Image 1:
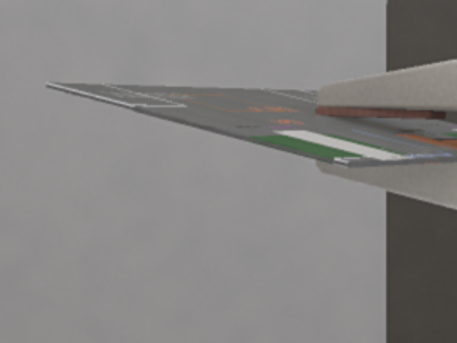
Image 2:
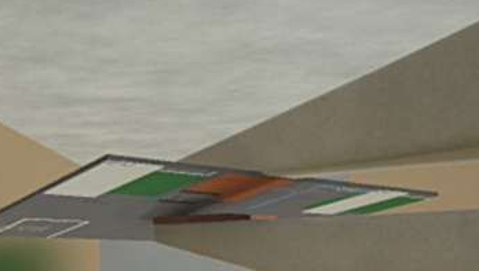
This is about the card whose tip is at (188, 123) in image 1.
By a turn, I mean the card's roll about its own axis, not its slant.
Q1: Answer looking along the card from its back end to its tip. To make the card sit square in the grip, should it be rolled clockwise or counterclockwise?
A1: clockwise
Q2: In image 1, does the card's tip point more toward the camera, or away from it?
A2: toward
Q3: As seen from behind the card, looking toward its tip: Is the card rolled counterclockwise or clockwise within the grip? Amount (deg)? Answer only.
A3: 11° counterclockwise
